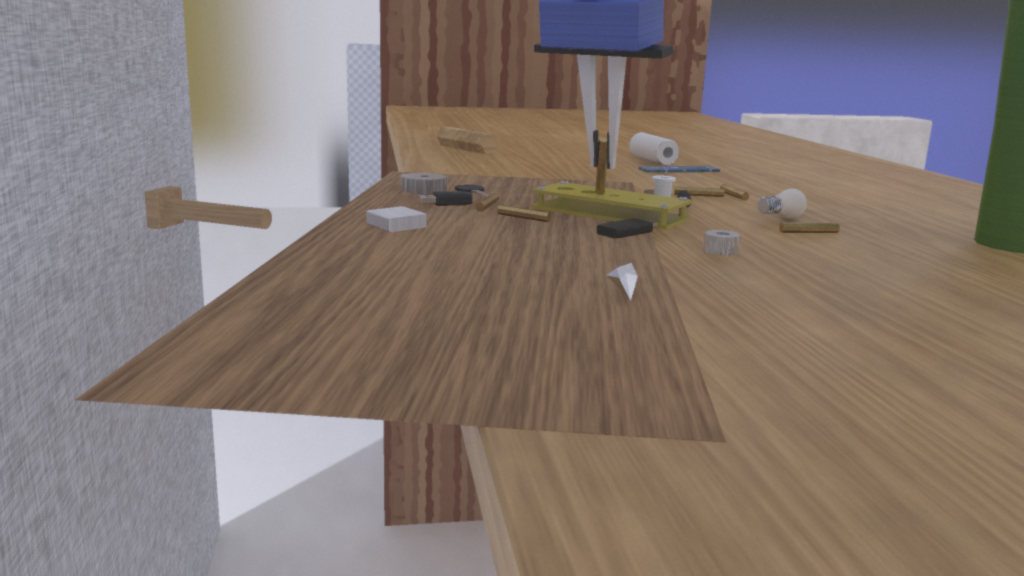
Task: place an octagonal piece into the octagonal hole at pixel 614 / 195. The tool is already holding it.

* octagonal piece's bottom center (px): (599, 193)
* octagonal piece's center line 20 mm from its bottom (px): (601, 169)
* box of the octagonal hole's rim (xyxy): [609, 194, 620, 196]
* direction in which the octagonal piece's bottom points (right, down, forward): [-0.02, 0.85, 0.52]
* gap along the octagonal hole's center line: 2.0 mm
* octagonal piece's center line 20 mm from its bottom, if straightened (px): (601, 167)

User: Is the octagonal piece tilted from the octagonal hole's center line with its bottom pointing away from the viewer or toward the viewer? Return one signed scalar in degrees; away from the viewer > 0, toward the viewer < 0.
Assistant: +15

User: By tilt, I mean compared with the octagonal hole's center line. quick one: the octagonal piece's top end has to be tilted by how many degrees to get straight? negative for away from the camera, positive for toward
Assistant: -15°

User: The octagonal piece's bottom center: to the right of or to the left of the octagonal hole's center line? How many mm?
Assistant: 11.7 mm left

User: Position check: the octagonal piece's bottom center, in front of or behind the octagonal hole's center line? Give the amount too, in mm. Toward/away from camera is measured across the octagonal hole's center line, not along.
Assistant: Unclear from this view: somewhere between 14.0 mm in front and 6.0 mm behind. A closer look or another angle would help.
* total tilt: 15°
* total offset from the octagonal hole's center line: 12.3 mm
